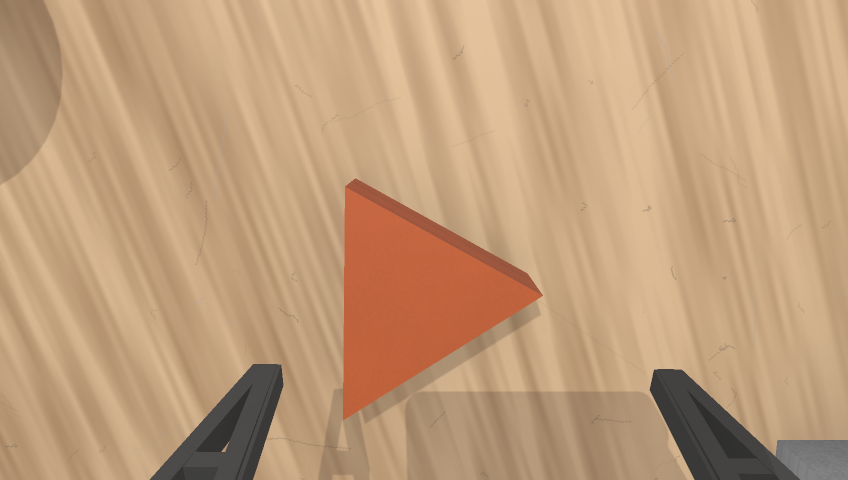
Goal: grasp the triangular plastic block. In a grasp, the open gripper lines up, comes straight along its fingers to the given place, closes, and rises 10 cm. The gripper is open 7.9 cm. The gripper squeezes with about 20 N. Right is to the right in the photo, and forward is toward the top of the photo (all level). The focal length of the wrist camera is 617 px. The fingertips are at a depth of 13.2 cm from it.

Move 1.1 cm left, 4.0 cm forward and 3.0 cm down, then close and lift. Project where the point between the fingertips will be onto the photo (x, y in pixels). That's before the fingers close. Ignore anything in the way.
(417, 177)

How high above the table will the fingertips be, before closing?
2.8 cm

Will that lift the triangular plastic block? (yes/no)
no

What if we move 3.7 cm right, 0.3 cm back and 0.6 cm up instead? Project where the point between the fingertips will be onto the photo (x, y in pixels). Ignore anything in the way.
(648, 402)

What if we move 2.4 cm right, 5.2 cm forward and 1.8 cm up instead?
(621, 131)

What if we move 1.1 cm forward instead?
(467, 330)

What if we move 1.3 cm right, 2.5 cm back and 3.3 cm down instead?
(504, 413)
